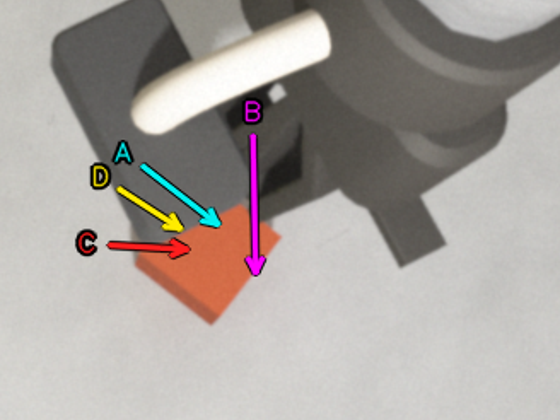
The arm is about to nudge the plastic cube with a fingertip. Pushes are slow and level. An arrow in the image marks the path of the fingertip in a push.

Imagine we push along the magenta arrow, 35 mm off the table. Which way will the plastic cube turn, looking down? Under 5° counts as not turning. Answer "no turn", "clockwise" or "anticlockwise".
clockwise

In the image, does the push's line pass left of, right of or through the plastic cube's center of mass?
Right of it

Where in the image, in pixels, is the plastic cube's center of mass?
(206, 251)

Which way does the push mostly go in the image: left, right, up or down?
down

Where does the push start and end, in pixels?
From (253, 136) to (255, 272)
